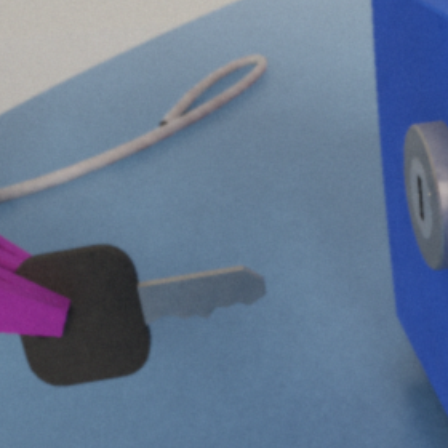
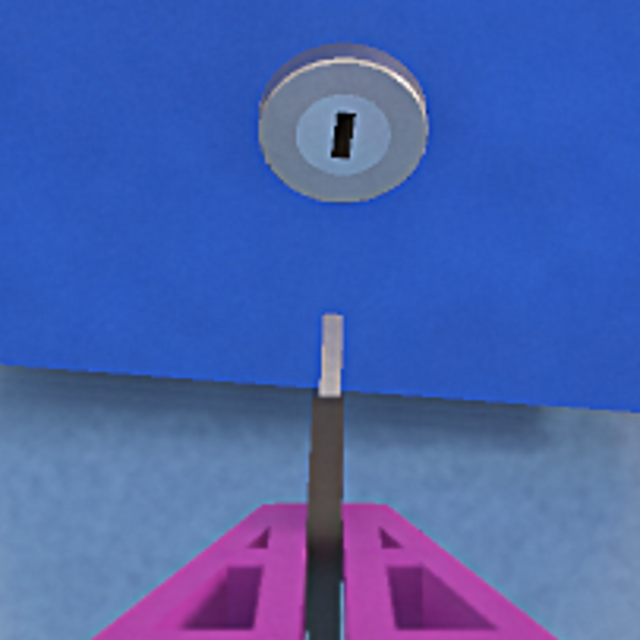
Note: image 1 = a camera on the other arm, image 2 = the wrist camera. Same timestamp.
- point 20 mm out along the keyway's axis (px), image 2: (345, 221)
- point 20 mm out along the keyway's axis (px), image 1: (299, 218)
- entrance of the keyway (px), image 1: (421, 198)
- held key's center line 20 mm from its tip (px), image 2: (329, 439)
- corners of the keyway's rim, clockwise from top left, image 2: (336, 111), (355, 113), (349, 159), (330, 157)
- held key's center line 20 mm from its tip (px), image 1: (146, 305)
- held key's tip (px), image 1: (265, 285)
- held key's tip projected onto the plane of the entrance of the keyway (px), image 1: (424, 255)
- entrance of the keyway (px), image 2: (343, 135)

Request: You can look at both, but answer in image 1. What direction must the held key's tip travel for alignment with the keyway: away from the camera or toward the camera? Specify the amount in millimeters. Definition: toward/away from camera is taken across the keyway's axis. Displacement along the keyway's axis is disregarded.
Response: 5 mm toward

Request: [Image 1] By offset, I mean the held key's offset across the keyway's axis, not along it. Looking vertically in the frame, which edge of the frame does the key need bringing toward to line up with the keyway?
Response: The top edge

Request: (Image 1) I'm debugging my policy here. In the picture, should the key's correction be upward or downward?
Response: Upward

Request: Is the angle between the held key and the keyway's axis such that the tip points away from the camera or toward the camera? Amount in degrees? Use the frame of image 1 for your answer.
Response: 1° toward
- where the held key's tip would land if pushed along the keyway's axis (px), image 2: (332, 196)
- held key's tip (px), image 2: (333, 320)
